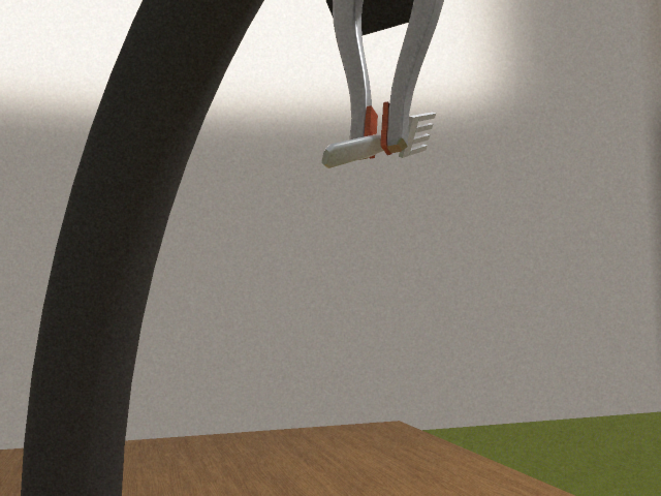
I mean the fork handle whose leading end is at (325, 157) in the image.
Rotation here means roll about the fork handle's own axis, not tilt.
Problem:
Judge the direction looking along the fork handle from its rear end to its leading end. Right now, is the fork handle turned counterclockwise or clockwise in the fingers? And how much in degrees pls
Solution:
counterclockwise, 28 deg

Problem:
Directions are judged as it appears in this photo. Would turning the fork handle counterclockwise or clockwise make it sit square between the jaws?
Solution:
counterclockwise

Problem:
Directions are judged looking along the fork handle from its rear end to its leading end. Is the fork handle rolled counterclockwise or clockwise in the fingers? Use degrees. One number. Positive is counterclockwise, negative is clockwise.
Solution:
28

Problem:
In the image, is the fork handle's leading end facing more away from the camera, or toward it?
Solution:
toward
